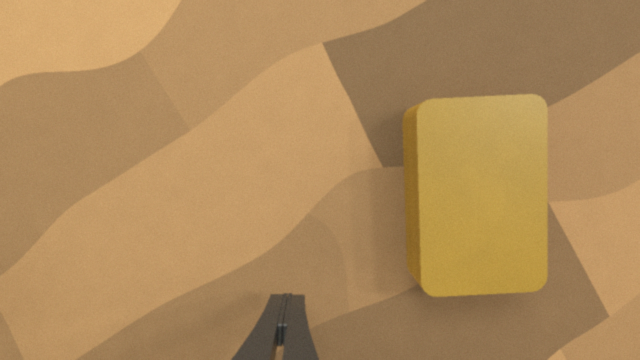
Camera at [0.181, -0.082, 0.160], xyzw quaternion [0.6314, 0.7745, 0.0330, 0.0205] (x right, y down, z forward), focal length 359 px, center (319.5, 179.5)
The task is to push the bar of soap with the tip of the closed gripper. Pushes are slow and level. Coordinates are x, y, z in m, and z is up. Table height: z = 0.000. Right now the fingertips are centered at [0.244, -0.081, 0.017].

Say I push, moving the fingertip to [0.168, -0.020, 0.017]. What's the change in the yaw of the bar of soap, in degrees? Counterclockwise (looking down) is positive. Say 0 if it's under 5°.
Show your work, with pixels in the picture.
The push goes from [287, 302] to [474, 151].
In the picture, it goes mostly right.
The center of mass is at [470, 194]. Projected to the push's height, it's at [476, 195].
The push's line passes above the center of mass.
Pushing right, above the center of mass, turns it clockwise.
Answer: -25
